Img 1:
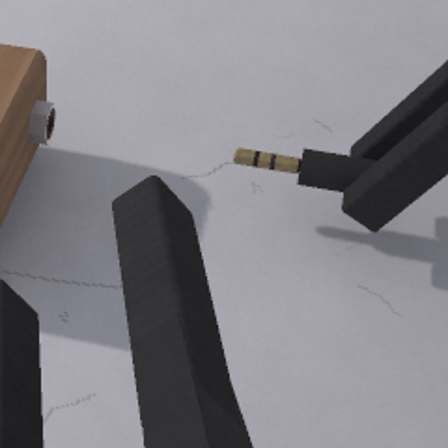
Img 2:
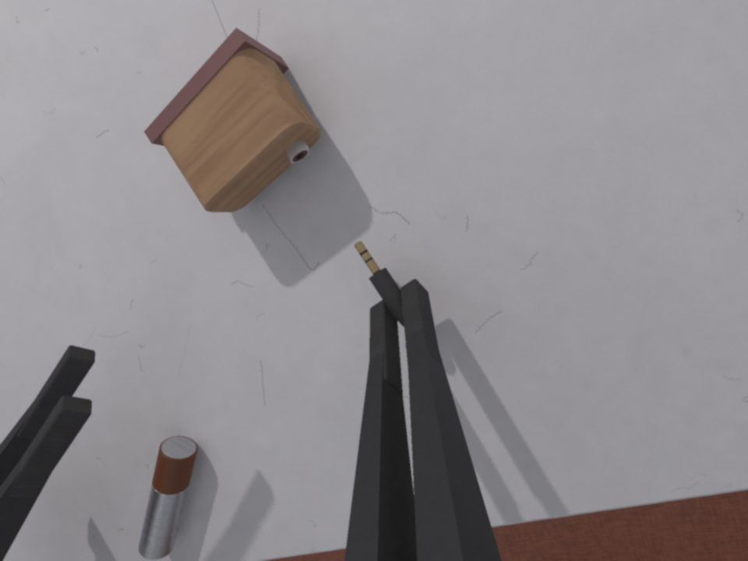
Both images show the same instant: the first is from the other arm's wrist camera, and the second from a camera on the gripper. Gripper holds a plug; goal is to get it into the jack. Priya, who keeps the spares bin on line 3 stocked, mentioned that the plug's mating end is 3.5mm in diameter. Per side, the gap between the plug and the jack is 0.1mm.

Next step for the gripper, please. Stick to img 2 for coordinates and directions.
It's lined up and straight, so push it straight in.
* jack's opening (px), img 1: (50, 124)
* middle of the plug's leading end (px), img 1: (234, 155)
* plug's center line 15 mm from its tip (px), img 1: (305, 167)
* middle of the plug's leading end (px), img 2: (357, 242)
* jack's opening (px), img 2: (300, 156)
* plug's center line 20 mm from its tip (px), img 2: (385, 286)
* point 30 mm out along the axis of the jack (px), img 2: (341, 219)
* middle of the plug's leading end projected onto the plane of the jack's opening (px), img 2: (300, 156)
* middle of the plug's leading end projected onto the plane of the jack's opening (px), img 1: (50, 124)
